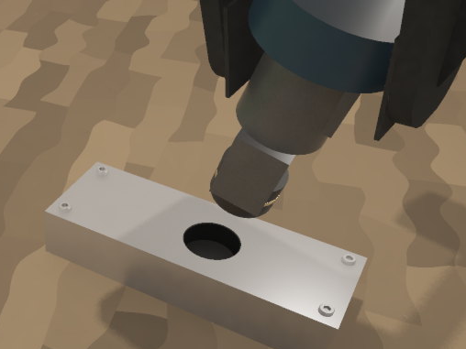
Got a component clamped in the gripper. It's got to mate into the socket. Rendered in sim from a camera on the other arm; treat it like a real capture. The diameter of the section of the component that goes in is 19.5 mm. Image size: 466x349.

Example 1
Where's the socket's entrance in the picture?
[211, 240]
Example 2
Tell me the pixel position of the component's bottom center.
[240, 194]
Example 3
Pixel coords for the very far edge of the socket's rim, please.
[216, 224]
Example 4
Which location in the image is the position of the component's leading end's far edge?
[246, 174]
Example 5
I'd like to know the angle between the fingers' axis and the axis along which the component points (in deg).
23 deg
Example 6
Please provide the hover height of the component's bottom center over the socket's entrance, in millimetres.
32 mm
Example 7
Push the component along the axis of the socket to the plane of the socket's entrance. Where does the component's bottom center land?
[218, 272]
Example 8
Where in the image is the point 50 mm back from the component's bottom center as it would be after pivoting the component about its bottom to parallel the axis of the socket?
[291, 15]
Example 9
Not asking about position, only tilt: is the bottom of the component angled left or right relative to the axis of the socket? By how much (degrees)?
left, 10 deg
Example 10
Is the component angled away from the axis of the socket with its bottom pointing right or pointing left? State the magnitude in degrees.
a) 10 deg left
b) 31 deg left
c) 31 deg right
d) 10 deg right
a
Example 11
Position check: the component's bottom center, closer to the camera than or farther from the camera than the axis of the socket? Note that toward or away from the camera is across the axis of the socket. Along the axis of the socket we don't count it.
closer
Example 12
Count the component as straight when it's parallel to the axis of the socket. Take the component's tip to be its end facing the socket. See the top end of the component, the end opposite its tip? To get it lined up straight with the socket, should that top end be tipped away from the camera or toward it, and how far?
Away from the camera, 7 degrees.
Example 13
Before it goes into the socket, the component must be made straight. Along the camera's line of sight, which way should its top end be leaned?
Away from the camera
